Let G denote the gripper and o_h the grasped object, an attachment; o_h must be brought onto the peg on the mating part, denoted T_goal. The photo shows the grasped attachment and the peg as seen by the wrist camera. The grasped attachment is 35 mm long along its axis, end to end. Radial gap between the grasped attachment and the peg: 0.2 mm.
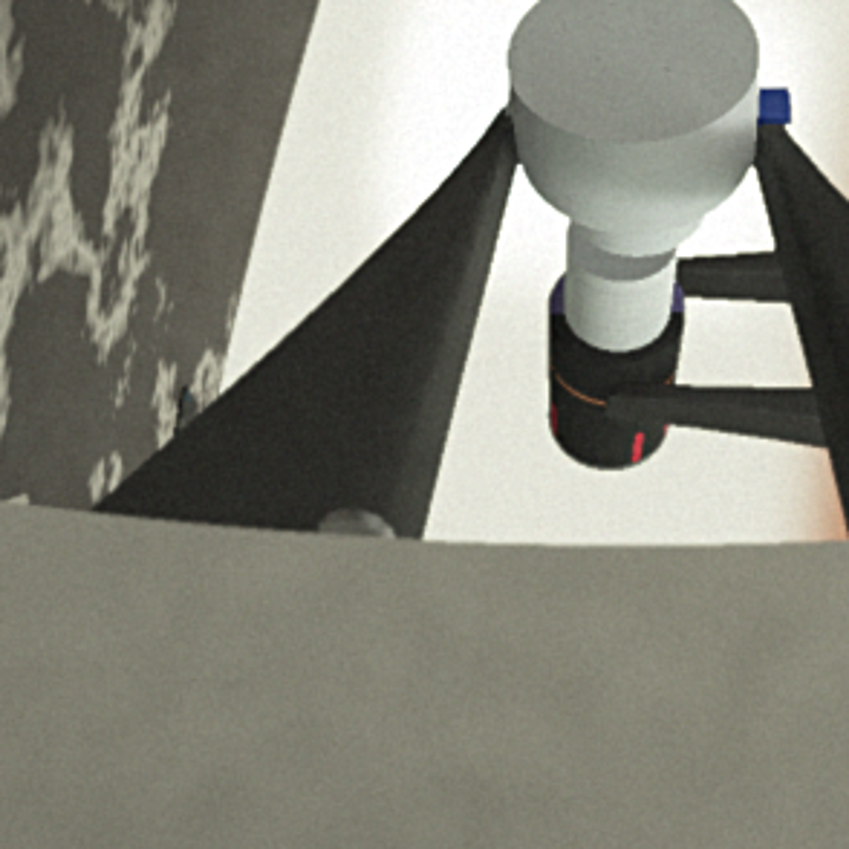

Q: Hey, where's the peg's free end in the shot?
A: (622, 235)
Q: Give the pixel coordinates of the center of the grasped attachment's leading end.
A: (638, 199)
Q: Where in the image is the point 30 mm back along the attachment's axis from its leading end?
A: (633, 73)
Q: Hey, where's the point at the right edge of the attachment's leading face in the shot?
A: (710, 201)
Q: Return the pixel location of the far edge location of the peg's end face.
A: (625, 192)
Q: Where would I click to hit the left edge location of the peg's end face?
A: (565, 231)
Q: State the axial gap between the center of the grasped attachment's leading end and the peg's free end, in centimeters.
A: 1.2 cm
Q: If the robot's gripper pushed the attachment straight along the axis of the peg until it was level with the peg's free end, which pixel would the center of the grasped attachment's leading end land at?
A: (634, 241)
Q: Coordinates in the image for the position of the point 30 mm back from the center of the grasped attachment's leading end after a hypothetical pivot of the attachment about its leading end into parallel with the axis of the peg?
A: (649, 70)
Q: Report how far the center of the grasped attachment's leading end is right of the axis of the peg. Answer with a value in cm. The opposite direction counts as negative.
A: 0.2
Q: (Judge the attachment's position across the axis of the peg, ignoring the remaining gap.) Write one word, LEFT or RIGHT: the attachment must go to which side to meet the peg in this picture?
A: LEFT
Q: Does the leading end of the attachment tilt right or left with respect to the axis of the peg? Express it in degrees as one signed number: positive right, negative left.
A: 4.5
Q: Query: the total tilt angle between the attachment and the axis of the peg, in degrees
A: 4.8°
